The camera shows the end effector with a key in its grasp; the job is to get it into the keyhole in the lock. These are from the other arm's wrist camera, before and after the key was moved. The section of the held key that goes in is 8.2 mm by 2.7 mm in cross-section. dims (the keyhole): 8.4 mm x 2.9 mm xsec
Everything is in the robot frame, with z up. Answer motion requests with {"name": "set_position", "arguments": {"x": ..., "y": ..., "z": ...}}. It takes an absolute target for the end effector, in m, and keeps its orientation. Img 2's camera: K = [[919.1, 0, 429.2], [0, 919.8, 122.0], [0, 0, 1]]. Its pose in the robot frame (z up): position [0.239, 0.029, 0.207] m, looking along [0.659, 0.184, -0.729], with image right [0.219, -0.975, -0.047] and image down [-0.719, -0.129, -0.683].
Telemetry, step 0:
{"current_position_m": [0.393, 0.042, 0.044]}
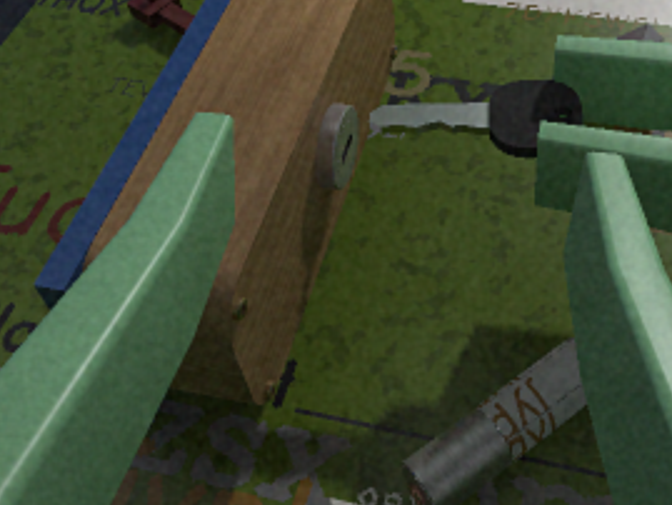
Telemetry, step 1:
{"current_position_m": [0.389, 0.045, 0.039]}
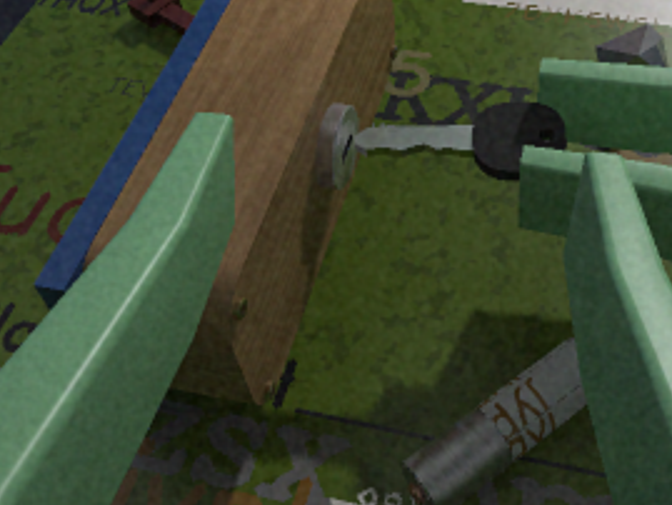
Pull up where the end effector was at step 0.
[0.393, 0.042, 0.044]

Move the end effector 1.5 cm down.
{"name": "set_position", "arguments": {"x": 0.389, "y": 0.045, "z": 0.024}}
